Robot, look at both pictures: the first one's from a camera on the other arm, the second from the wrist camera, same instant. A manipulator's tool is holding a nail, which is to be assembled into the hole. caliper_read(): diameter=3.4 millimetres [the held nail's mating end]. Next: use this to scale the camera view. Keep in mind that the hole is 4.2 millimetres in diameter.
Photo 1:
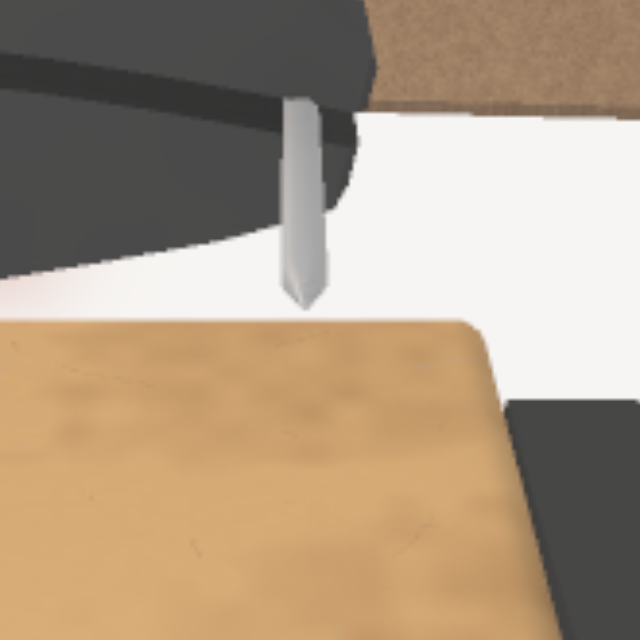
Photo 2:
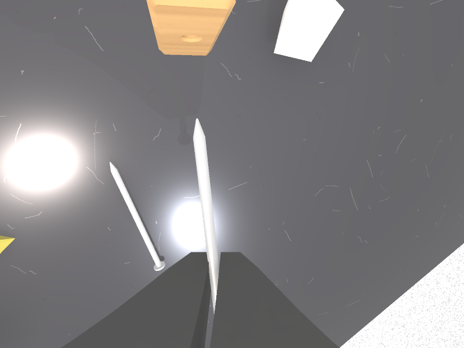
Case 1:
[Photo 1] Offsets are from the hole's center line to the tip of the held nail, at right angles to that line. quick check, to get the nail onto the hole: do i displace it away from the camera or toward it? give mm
toward the camera, 1 mm
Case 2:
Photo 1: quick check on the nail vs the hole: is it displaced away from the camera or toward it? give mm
away from the camera, 1 mm
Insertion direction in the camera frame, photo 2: [-0.02, -0.97, -0.22]
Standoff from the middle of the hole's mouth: 18 mm
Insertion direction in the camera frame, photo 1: [0.00, 0.22, -0.98]
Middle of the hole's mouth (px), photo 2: (190, 38)
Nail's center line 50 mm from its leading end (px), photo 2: (214, 276)
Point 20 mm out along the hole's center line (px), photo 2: (195, 127)
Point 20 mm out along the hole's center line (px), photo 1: (195, 279)
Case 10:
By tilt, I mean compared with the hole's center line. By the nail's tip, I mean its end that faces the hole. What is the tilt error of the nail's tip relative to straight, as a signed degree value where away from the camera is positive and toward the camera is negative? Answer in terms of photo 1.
-4°
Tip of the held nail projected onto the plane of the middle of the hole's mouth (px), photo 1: (311, 453)
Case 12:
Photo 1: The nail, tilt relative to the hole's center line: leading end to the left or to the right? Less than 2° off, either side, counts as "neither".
neither
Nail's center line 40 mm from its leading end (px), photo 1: (301, 128)
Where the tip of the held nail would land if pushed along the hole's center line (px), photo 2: (193, 47)
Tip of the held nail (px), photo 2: (197, 118)
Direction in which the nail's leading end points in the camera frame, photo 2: [-0.08, -0.97, -0.25]
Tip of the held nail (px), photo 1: (304, 307)
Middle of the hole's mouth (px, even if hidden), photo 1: (179, 437)
